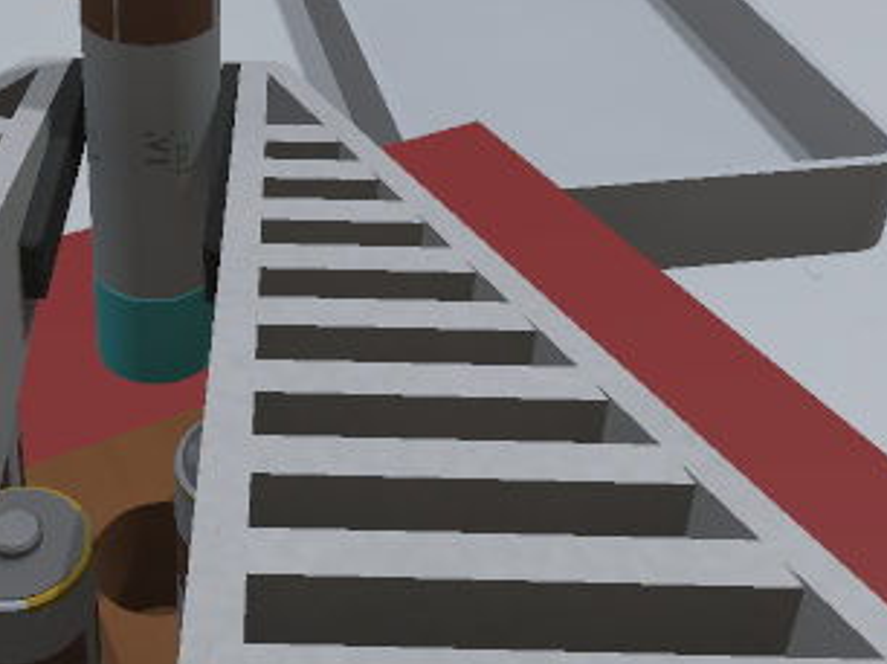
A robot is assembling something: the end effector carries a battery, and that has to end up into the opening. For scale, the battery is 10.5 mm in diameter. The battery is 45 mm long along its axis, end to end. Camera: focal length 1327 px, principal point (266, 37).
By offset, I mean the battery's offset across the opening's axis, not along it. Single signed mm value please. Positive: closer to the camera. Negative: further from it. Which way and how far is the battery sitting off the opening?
-1.6
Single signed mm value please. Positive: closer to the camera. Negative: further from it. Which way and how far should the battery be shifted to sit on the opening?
1.6
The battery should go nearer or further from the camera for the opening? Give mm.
Nearer, 1.6 mm.
